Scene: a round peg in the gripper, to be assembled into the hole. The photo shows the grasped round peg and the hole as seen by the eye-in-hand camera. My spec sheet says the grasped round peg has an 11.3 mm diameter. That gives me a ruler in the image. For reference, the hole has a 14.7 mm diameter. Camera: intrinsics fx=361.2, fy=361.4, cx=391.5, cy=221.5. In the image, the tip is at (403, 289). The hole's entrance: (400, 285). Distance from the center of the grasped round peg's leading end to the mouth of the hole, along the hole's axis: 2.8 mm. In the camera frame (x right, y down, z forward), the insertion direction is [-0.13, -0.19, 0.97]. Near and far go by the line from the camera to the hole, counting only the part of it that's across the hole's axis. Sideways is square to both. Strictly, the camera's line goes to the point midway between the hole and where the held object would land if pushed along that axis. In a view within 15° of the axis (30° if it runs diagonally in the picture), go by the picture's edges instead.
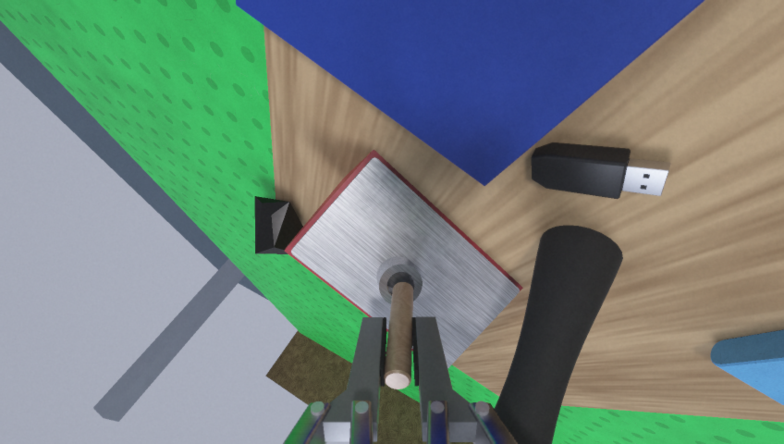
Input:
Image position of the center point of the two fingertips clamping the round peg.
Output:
(399, 324)
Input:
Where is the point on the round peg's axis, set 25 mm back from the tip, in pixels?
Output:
(401, 321)
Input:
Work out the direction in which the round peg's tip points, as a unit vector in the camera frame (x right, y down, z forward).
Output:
[0.07, -0.47, 0.88]
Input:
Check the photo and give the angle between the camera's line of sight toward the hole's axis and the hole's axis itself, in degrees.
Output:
22.7
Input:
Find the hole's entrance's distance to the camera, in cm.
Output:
20.2 cm
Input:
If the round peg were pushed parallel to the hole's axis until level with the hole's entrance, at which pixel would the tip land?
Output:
(402, 287)
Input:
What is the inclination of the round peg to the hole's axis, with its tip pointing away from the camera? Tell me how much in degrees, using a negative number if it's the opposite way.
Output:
-11.5
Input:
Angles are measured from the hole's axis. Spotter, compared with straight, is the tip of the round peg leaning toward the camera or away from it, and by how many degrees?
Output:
Toward the camera, 11.5°
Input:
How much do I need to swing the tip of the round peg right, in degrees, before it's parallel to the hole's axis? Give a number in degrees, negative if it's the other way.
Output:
-17.1
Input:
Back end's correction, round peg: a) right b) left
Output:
a
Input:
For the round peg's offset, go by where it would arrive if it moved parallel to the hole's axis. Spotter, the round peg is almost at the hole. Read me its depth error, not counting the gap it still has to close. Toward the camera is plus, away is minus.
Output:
-1.5 mm
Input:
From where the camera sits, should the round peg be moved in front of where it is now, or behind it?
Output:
in front
